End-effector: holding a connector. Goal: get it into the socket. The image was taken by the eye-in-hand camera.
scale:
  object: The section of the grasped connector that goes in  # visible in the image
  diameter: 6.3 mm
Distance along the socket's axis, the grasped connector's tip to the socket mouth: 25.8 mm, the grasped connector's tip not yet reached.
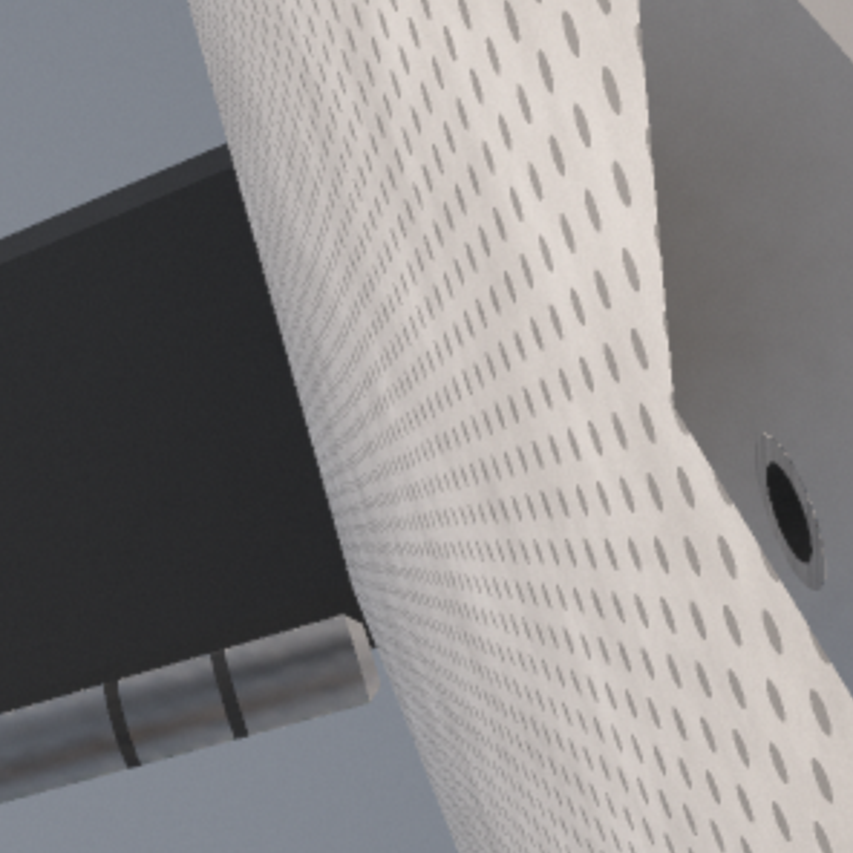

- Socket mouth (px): [789, 512]
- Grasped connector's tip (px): [371, 654]
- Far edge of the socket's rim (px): [775, 516]
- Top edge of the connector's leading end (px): [361, 623]
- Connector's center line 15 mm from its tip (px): [151, 716]
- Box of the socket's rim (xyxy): [767, 461, 812, 563]
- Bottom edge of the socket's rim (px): [807, 563]
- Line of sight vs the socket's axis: 77 degrees
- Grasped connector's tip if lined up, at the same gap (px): [369, 647]
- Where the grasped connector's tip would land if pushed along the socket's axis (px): [790, 520]

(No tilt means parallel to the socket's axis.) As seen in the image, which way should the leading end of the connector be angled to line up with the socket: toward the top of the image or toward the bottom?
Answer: top

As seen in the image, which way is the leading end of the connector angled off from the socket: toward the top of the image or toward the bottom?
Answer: bottom

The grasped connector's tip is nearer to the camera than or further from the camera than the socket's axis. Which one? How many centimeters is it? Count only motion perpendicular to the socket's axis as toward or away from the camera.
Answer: 0.04 cm further
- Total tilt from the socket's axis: 2 degrees
